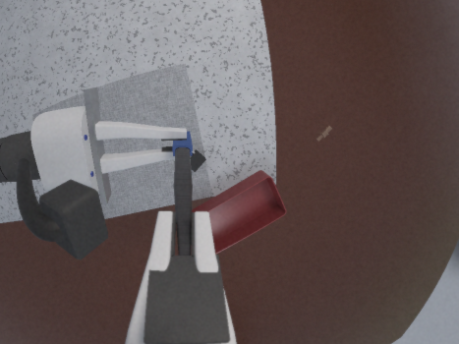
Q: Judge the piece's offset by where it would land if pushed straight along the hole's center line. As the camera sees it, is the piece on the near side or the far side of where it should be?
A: the near side
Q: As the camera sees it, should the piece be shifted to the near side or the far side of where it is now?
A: the far side
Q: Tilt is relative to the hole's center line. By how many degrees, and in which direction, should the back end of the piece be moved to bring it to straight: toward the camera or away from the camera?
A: 6°, toward the camera
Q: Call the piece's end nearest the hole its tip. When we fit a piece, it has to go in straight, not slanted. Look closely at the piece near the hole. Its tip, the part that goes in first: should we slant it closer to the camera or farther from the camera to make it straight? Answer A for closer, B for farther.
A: B
